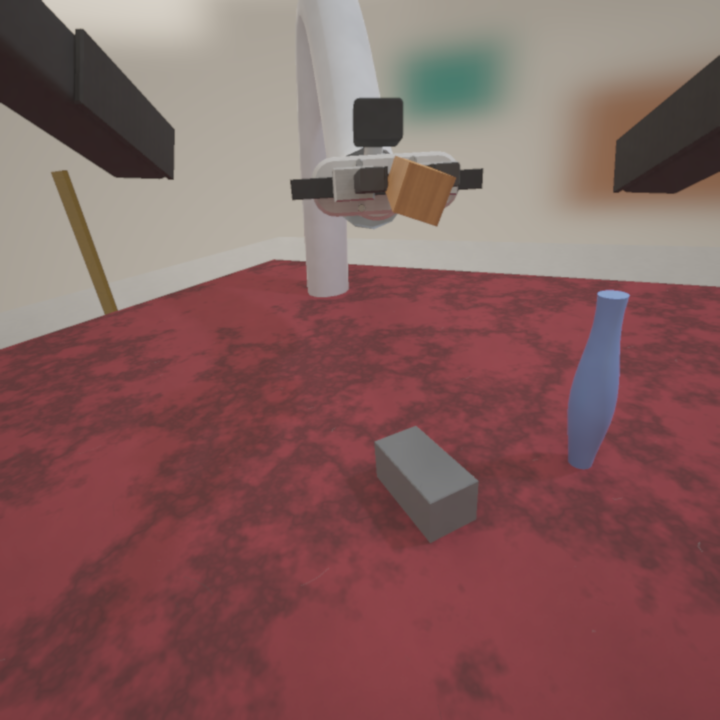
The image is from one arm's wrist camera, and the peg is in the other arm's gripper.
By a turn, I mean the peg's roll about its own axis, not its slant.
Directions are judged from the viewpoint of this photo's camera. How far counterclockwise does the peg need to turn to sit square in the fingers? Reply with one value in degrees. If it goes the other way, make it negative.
20
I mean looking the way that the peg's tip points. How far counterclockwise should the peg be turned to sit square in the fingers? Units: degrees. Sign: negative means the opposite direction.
-20
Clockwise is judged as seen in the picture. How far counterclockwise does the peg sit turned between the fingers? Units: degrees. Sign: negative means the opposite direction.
-20
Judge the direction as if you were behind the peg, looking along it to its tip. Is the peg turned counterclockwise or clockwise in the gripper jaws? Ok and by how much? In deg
counterclockwise, 20°
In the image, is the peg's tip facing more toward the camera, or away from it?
toward
